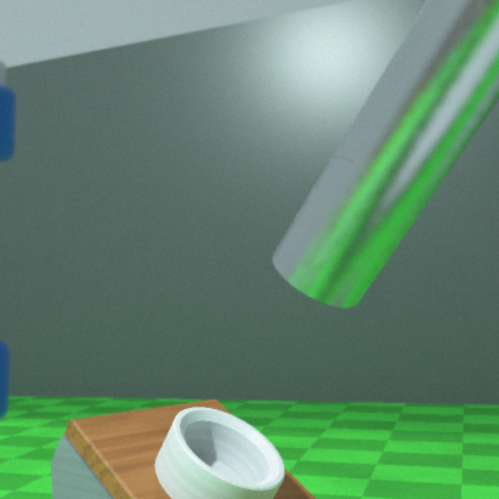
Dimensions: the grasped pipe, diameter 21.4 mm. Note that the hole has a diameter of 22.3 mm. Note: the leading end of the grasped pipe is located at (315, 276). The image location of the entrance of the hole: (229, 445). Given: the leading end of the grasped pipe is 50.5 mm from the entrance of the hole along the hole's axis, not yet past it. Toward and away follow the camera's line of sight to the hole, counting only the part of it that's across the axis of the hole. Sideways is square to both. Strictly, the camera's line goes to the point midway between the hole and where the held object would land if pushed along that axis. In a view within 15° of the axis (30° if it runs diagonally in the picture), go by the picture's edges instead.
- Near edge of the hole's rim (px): (218, 466)
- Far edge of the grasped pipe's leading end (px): (323, 260)
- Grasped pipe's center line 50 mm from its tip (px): (432, 95)
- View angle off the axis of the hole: 57.9 degrees
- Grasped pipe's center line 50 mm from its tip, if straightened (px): (413, 83)
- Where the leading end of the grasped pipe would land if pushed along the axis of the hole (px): (232, 439)
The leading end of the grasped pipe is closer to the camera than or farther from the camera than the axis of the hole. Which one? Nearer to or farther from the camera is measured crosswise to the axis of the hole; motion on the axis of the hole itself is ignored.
Farther
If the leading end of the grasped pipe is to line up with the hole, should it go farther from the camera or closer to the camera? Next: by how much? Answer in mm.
Closer, 3.5 mm
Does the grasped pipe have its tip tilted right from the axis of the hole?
No
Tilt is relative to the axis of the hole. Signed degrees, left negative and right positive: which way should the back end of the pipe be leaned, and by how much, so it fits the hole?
-4.9°
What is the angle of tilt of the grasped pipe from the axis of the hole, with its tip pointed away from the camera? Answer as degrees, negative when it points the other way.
4.3
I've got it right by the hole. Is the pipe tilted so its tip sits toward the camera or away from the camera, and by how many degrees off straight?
Tip away from the camera, 4.3°
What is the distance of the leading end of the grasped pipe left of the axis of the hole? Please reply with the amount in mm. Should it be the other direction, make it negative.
-0.1
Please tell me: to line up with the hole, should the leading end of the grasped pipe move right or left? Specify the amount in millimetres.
Left, 0.1 mm
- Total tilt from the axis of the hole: 6.5 degrees
